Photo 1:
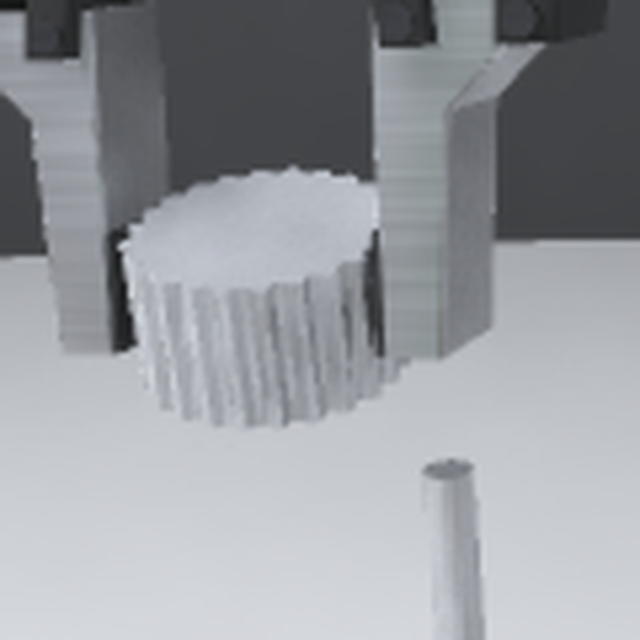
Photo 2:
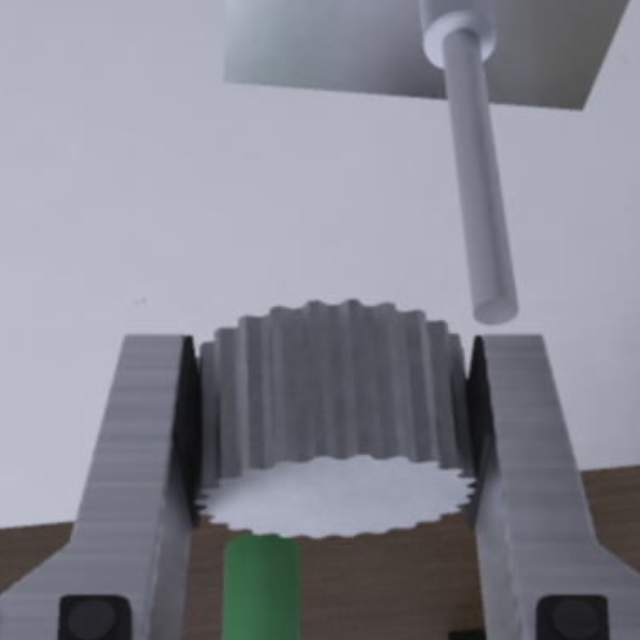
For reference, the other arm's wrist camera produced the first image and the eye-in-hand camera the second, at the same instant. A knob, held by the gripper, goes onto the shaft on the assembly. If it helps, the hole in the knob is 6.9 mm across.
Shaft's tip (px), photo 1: (448, 469)
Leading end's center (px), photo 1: (278, 360)
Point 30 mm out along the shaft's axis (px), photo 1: (432, 243)
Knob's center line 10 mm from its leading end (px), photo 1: (268, 293)
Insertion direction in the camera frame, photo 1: [0.03, 0.91, 0.40]
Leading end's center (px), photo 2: (329, 361)
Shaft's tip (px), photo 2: (495, 312)
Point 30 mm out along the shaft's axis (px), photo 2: (520, 498)
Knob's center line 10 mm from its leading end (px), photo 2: (333, 431)
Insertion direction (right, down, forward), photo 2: [-0.02, -0.85, 0.52]
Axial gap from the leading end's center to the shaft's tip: 11.8 mm
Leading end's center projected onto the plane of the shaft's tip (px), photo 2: (327, 291)
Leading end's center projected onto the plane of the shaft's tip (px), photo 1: (286, 444)

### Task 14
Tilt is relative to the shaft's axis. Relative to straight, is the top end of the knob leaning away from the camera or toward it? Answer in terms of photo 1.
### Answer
It leans 10 degrees toward the camera.

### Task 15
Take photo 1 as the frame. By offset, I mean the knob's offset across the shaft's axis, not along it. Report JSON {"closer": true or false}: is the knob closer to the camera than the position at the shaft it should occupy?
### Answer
{"closer": false}

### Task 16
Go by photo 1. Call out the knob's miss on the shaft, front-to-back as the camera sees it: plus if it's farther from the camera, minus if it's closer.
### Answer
+13.9 mm

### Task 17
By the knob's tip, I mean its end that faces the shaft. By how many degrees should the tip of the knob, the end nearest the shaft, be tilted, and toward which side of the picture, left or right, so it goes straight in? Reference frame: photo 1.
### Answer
2° to the left

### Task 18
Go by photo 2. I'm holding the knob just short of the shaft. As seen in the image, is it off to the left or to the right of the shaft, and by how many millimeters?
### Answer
To the left, 23.6 mm

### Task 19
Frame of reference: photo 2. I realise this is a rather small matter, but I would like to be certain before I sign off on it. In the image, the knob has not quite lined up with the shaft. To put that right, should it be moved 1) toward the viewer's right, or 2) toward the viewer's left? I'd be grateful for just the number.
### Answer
1
